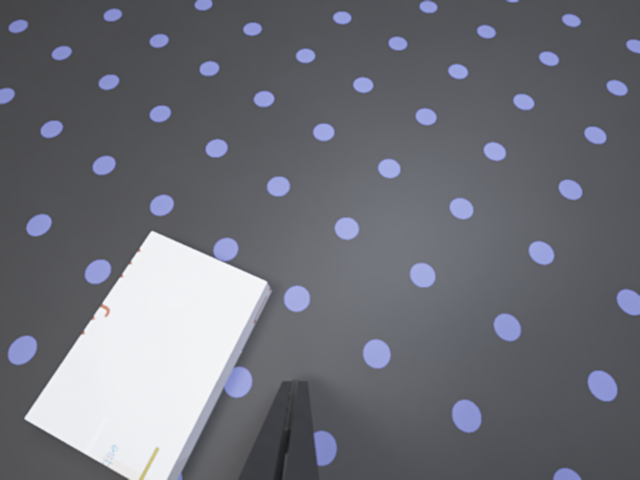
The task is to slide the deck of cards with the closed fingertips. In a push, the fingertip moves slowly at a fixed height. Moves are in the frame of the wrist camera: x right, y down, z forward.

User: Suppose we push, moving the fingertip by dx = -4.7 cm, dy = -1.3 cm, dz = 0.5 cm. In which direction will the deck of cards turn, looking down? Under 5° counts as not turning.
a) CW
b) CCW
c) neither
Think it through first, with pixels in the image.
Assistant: The push goes from (295, 388) to (191, 356).
In the image, it goes mostly left.
The center of mass is at (163, 346).
The push's line passes through the center of mass.
Pushing left, through the center of mass, slides it with almost no turn.
Answer: c

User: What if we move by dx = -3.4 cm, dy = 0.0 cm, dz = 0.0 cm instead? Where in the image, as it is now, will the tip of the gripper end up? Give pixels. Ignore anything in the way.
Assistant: (217, 388)
